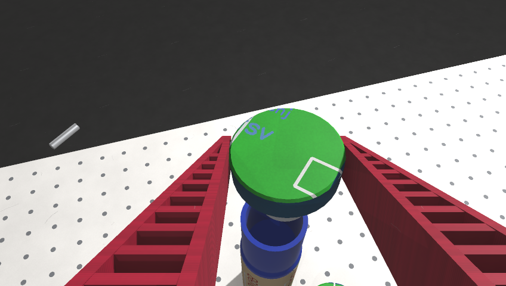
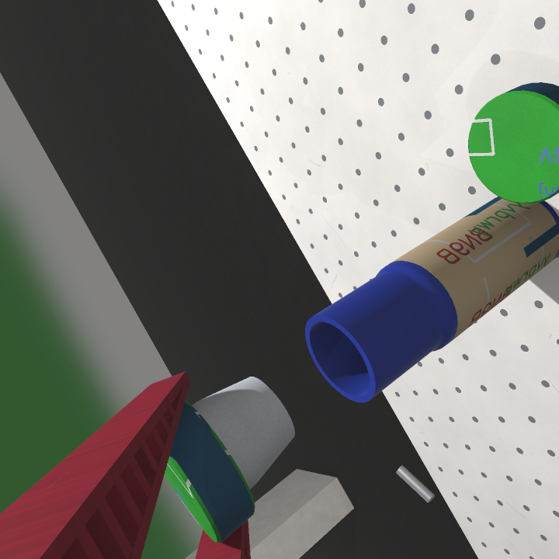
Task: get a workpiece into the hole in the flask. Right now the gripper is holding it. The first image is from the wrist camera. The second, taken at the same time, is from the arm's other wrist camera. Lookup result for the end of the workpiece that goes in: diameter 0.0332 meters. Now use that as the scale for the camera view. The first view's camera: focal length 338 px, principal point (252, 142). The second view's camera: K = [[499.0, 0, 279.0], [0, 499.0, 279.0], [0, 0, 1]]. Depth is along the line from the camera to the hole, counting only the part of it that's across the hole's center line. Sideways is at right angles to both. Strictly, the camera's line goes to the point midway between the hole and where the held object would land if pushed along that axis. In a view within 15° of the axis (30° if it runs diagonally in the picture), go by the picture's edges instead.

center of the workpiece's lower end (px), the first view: (284, 196)
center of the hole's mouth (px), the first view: (274, 218)
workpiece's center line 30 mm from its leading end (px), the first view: (285, 162)
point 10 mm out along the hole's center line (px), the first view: (275, 210)
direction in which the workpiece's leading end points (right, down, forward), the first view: [0.05, 0.60, 0.80]
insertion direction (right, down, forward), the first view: [0.00, 0.60, 0.80]
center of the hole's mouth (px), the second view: (338, 359)
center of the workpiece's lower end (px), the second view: (270, 407)
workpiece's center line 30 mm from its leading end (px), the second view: (200, 461)
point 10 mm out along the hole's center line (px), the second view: (319, 372)
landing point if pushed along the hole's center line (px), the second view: (344, 355)
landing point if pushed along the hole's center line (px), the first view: (279, 227)
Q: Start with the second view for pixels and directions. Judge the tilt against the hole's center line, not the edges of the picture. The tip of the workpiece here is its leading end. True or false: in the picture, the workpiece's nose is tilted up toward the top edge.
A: True
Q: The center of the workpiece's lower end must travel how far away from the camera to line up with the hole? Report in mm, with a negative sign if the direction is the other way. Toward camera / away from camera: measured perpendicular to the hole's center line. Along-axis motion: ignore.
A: 6.4
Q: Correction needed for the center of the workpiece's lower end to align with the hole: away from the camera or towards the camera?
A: away
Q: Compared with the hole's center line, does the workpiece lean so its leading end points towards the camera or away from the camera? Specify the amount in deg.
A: towards, 1°
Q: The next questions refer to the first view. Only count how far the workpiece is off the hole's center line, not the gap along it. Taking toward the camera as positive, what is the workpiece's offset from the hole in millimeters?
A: 5.1 mm
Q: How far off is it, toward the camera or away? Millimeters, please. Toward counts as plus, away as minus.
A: +5.1 mm
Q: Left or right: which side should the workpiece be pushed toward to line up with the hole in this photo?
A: left
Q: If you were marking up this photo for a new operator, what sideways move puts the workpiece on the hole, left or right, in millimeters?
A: Left, 3.8 mm
